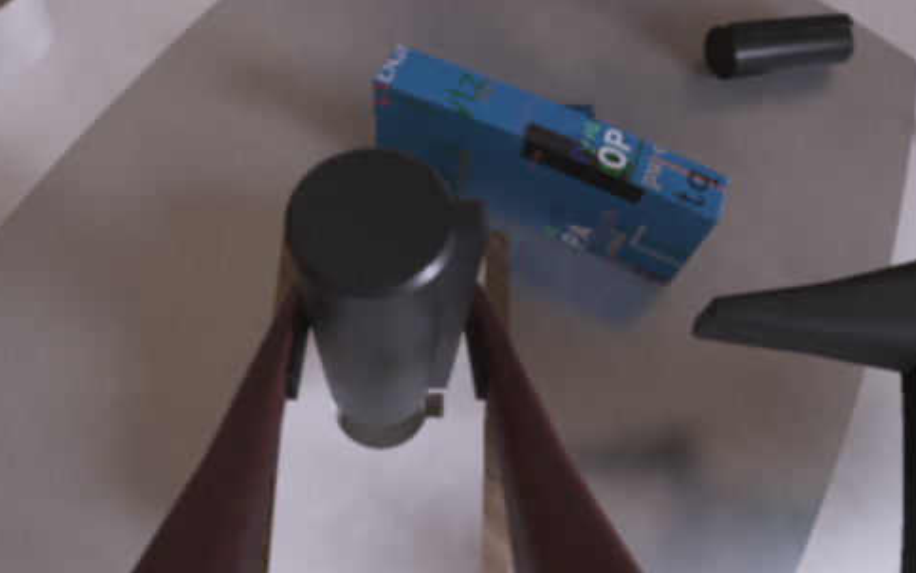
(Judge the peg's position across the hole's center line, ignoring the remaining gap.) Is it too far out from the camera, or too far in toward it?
Too far out from the camera, 1.8 mm.
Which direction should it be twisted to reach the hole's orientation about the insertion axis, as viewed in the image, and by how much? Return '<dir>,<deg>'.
clockwise,3.0
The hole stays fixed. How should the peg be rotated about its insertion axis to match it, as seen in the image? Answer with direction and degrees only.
clockwise 3.0 degrees
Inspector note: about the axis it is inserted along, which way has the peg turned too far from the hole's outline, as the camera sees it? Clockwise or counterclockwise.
counterclockwise
